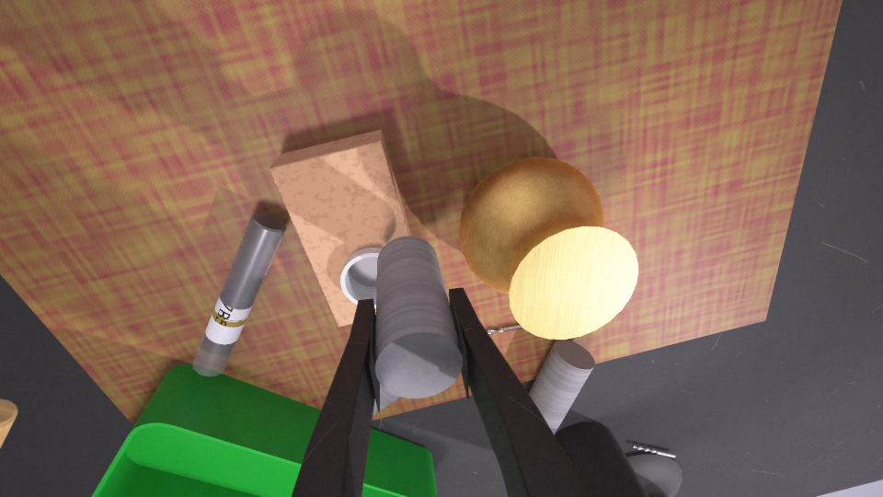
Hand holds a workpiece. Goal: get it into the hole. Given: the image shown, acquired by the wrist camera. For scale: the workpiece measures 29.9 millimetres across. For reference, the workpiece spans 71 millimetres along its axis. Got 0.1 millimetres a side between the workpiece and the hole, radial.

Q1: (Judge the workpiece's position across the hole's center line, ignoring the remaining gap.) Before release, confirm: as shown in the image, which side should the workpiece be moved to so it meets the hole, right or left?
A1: Left

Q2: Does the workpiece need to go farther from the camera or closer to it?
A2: Farther from the camera, by 16.8 mm.
